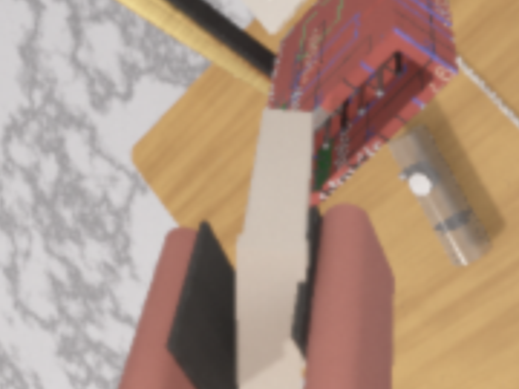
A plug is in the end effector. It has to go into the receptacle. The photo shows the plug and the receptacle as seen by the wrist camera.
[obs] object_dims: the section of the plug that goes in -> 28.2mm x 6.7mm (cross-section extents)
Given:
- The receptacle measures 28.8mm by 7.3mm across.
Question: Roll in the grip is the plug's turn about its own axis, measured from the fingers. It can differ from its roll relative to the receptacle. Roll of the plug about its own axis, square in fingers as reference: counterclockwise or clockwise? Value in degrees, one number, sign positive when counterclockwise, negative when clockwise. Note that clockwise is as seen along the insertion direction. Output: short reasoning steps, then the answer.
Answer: Across its leading end, its midline runs from [260, 191] to [309, 195]
Square in the fingers, that would run from [262, 197] to [308, 188]
So it's rolled about 21° clockwise
Final answer: -21
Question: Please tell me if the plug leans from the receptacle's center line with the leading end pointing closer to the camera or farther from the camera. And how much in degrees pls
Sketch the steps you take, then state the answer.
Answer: If it were straight, the plug would be seen about 41° from end-on
It's seen about 39° from end-on
Its rear end leans 41 - 39 = 2° closer to the camera, so its leading end points farther from the camera
Final answer: farther, 2 deg
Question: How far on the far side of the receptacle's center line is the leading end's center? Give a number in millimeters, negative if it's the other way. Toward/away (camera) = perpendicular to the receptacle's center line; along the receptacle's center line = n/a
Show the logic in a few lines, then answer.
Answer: Leading end at [285, 193], receptacle at [351, 126]
Gap along the axis ≈ 10.0 mm
Pushed straight in, it lands at [291, 150]
Its miss has a component of 30.0 px farther from the camera
Scale that way ≈ 5.38 px/mm
Offset = 30.0 / 5.38 = 5.6 mm
Final answer: 5.6
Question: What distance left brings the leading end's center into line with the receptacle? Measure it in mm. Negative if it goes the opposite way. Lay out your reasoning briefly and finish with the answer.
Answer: Leading end at [285, 193], receptacle at [351, 126]
Gap along the axis ≈ 10.0 mm
Pushed straight in, it lands at [291, 150]
Its miss has a component of 57.5 px left
Scale that way ≈ 6.93 px/mm
Offset = 57.5 / 6.93 = 8.3 mm
Final answer: -8.3
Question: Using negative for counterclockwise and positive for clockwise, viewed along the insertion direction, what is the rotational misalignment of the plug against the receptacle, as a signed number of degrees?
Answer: -34°
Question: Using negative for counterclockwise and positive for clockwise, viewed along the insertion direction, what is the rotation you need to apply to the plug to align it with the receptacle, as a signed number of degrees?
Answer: +34°
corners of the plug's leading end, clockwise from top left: [263, 107], [314, 111], [305, 267], [259, 263]
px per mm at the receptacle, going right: 7.0
